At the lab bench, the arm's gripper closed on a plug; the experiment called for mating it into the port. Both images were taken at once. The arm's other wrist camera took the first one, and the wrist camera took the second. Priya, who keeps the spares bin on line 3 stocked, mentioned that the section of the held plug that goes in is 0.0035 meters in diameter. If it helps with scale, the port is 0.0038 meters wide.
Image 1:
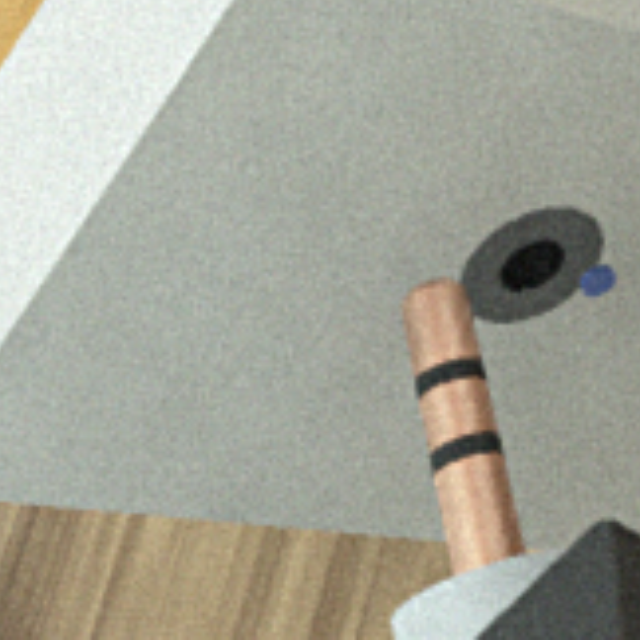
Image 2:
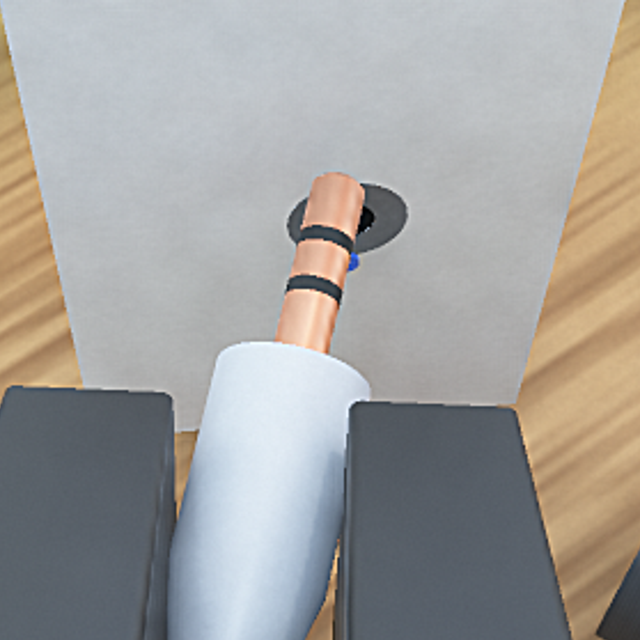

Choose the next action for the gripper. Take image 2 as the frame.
Tilt the plug's back end 19° to the right and 5° toward the viewer, pivoting on its leading end. Shift the plug 7.1 mm away from the viewer. Then push it straight in.
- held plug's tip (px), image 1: (431, 288)
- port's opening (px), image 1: (532, 265)
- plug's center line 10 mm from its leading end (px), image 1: (475, 497)
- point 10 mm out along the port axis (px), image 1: (601, 424)
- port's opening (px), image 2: (347, 220)
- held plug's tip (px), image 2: (340, 182)
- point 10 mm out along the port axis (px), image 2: (364, 345)
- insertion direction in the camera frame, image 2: [-0.10, -0.92, 0.39]
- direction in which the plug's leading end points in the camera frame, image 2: [0.21, -0.94, 0.28]
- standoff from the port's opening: 1.9 mm
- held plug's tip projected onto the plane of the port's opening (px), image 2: (336, 158)
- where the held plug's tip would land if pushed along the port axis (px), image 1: (420, 258)
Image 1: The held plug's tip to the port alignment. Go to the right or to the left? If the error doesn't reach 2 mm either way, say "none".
right
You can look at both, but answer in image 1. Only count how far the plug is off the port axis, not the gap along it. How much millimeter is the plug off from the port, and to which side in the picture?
5.3 mm to the left
